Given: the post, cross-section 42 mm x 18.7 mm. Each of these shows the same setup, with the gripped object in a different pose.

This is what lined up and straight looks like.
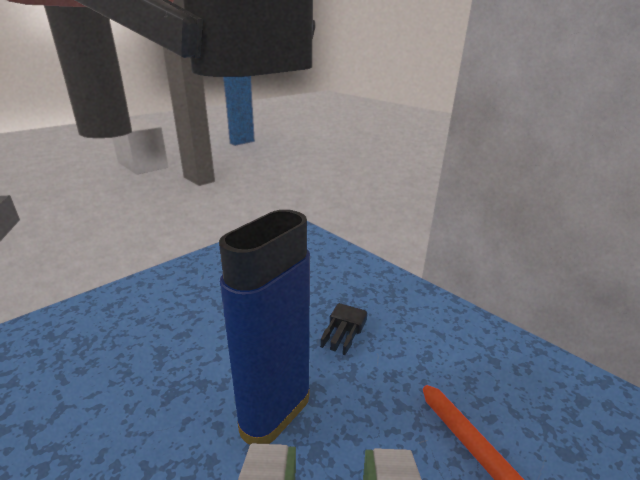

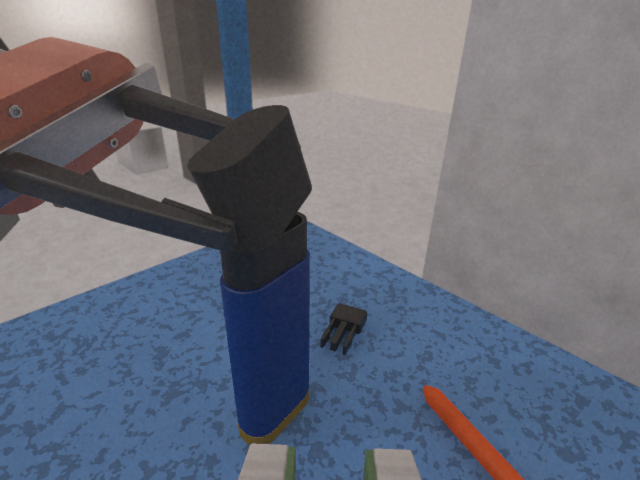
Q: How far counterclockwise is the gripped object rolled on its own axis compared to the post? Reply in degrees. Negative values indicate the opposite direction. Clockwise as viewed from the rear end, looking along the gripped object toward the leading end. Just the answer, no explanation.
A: 12
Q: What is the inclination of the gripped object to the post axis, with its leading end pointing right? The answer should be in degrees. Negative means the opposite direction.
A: 16
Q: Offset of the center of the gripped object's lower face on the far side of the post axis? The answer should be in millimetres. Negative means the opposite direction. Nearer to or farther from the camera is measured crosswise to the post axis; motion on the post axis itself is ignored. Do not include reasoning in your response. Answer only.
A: -5.0
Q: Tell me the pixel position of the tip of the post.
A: [265, 228]

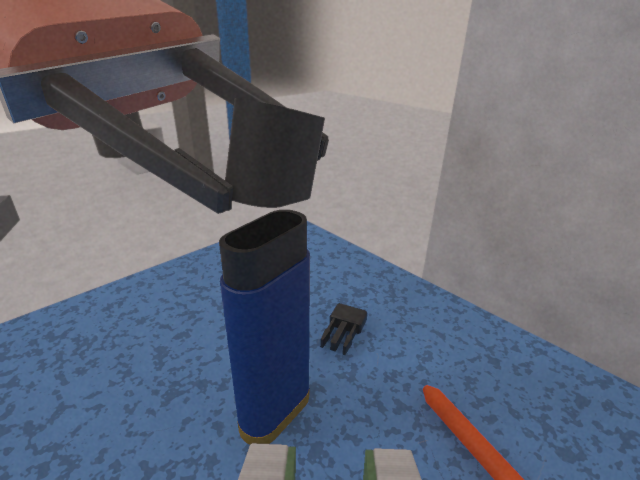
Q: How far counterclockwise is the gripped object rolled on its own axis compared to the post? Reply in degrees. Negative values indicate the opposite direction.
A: 15
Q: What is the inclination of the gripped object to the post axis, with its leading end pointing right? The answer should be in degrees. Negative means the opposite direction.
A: -11
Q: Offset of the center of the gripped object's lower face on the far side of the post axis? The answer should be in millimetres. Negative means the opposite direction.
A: -1.9
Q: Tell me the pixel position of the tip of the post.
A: [265, 228]

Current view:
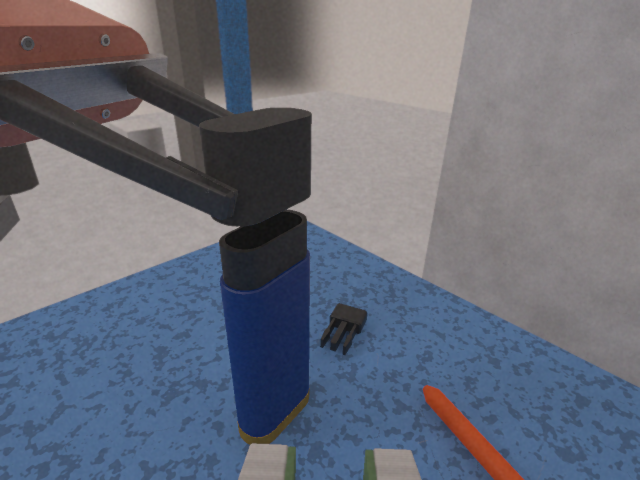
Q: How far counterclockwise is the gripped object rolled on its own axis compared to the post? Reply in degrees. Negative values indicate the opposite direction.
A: 0
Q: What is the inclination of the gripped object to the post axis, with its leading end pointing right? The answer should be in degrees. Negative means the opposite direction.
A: 0
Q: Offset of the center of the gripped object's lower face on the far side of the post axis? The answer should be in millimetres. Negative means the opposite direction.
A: 0.0
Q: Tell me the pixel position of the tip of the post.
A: [265, 228]

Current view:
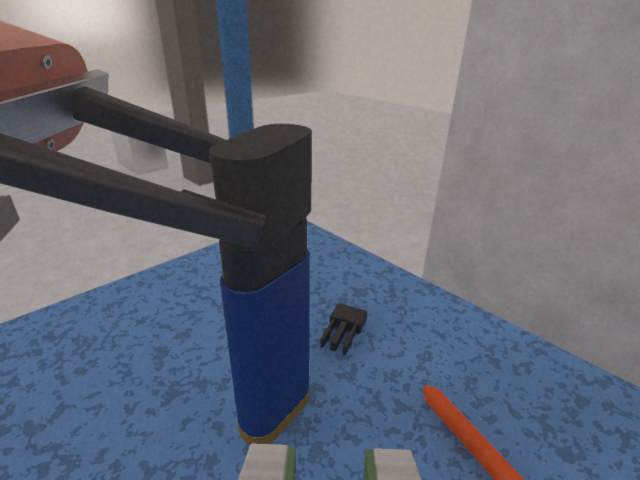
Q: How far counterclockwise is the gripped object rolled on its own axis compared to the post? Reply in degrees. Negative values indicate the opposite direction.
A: 10
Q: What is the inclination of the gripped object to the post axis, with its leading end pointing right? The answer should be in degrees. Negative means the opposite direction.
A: 1
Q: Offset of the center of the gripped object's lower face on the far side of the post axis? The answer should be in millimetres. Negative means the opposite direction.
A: -4.5
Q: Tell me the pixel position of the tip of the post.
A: [265, 228]

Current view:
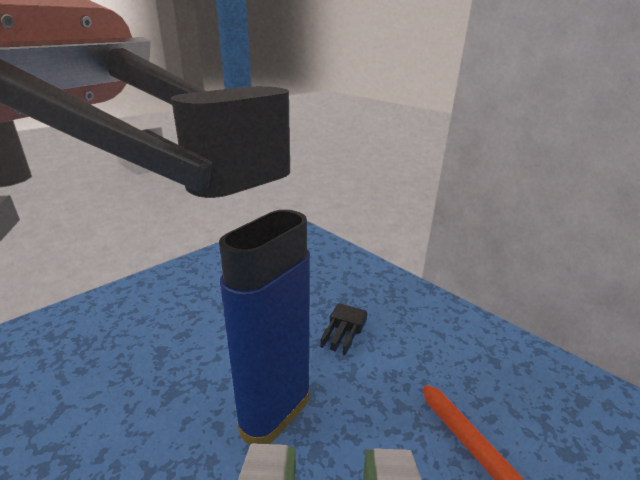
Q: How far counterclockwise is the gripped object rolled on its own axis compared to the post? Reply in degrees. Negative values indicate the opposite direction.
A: -7
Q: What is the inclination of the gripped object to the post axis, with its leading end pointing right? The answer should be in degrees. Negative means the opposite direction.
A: 0
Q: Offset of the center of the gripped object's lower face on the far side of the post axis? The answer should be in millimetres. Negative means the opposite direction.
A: 10.0
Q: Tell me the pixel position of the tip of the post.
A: [265, 228]

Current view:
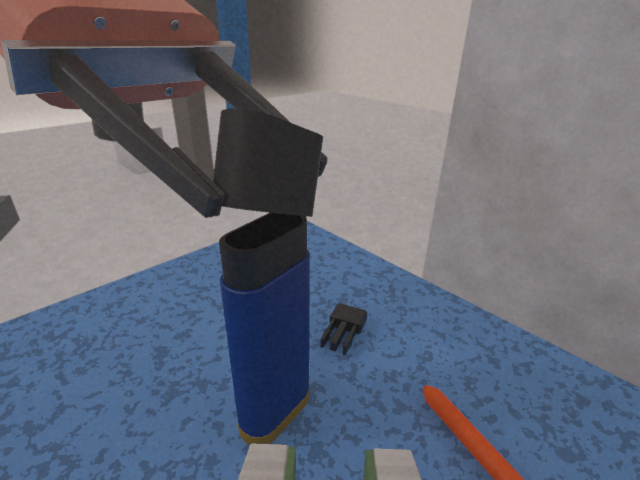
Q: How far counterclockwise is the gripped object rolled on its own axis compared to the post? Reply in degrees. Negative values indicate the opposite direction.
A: -2
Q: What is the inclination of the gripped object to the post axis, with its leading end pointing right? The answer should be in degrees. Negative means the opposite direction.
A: -10
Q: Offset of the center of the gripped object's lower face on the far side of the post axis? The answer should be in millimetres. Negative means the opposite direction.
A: -3.6
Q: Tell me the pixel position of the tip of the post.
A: [265, 228]

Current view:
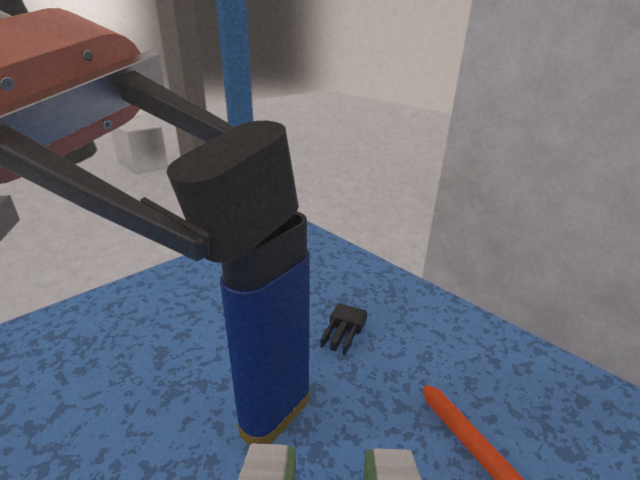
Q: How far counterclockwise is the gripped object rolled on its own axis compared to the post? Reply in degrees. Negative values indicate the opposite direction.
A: -1
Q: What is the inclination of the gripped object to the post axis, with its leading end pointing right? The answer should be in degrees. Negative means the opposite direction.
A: 9
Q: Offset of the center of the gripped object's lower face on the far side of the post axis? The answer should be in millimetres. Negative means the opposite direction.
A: -6.0
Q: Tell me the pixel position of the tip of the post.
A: [265, 228]
